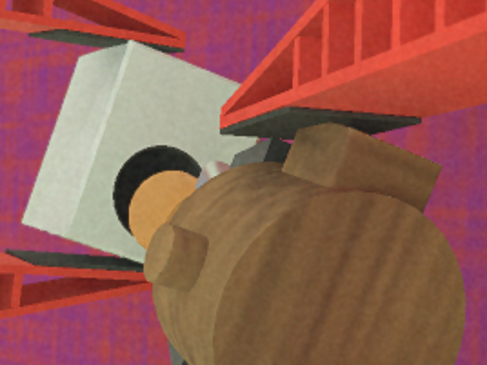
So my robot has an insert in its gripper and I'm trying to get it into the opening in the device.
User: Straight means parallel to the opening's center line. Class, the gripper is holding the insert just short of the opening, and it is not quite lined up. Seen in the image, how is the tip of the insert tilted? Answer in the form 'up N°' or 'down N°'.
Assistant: up 9°

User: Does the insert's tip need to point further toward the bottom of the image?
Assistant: Yes

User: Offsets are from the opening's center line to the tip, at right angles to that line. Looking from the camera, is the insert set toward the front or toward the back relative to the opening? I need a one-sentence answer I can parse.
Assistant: It is set toward the front.

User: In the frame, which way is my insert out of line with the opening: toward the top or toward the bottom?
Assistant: bottom

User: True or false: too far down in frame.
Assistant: True

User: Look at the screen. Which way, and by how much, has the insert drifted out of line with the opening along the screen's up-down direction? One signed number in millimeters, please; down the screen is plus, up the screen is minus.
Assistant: +3 mm

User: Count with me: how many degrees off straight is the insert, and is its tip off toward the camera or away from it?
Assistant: 3 degrees, toward the camera.

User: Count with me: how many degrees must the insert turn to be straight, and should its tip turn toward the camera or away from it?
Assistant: 3 degrees, away from the camera.
